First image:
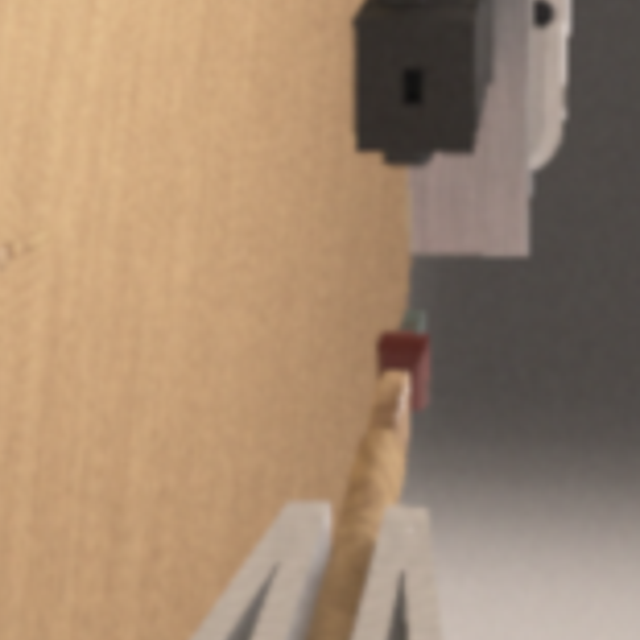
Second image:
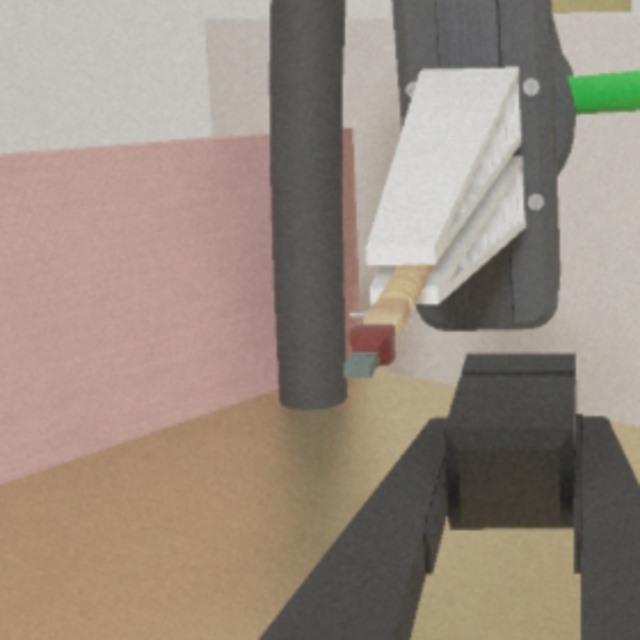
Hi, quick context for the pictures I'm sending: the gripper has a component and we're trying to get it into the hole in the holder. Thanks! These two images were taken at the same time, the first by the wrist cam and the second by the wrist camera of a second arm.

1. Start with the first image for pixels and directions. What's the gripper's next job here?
Shift the component 7.1 mm left and 21.9 mm to the near side. Then push it straight in.
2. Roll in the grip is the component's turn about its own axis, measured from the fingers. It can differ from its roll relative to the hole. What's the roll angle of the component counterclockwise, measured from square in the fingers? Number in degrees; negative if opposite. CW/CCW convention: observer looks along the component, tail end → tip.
0
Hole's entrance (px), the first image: [413, 86]
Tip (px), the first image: [413, 325]
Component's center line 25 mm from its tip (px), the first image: [385, 441]
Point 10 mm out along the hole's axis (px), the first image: [402, 115]
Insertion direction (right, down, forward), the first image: [0.03, -0.41, 0.91]
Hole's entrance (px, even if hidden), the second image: [522, 397]
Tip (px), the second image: [357, 372]
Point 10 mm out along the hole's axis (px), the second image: [526, 367]
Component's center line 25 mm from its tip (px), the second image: [390, 311]
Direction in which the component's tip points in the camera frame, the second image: [-0.01, 0.30, -0.95]
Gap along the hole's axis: 7.4 mm
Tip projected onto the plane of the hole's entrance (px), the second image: [345, 394]
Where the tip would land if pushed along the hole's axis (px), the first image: [420, 297]
